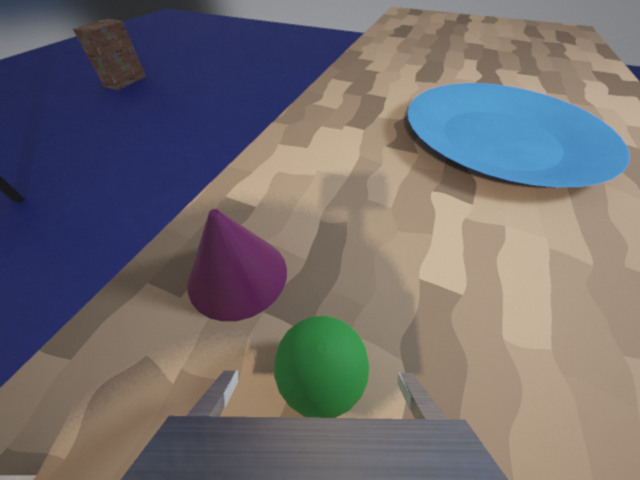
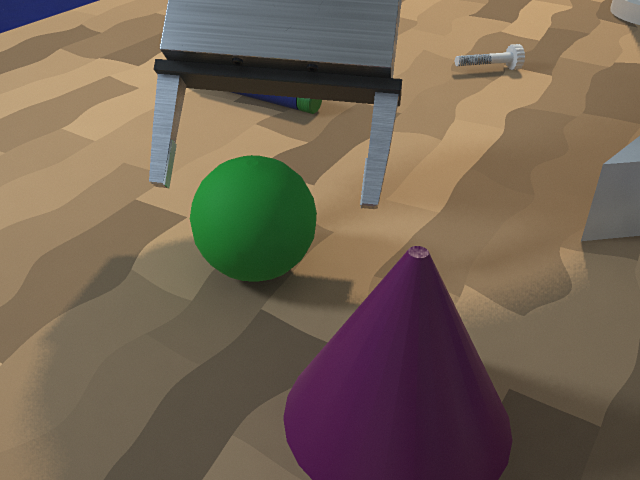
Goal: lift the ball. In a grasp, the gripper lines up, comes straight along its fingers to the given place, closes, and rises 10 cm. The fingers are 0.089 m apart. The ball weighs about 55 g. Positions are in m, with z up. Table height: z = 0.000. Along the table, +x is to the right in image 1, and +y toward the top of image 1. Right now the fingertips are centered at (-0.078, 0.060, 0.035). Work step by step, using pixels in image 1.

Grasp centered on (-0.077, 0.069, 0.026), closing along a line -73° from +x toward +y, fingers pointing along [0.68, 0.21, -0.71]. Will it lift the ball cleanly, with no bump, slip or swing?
Open fingertips: (300, 301) and (344, 453)
Their height above the table: 0.026 m
Way in: clear.
The fingers overlap it by 0.029 m from their tips.
Width at the pads: 0.055 m
Once gripped, the pads press on it about 5° from head-on.
Weight: about 55 g
Center of mass: (321, 364)
The pads can hold that.
Answer: Yes.
